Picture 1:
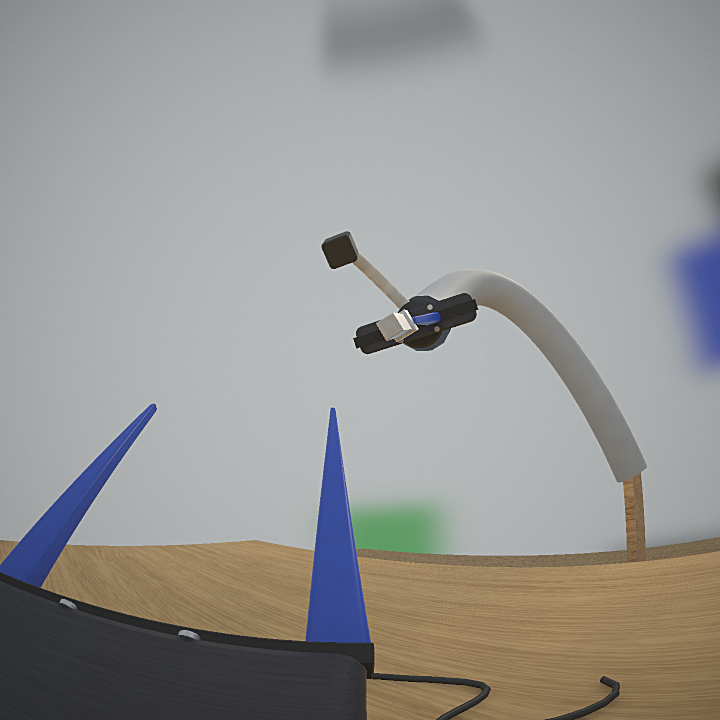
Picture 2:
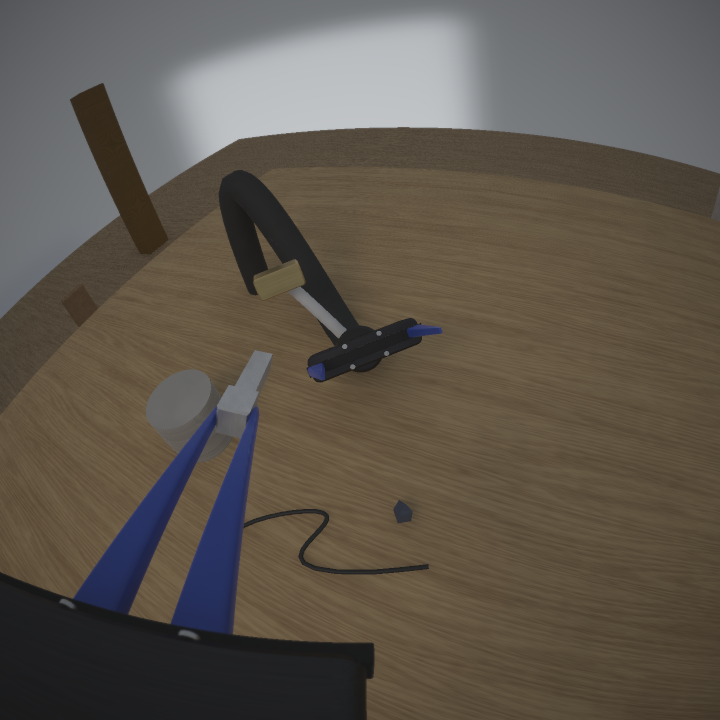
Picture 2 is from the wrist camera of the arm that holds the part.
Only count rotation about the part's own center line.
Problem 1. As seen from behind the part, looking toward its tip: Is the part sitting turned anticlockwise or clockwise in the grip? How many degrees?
Clockwise, 14°

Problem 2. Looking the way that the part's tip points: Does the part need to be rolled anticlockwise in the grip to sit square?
Yes

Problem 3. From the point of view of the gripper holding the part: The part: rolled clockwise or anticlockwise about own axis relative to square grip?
Clockwise
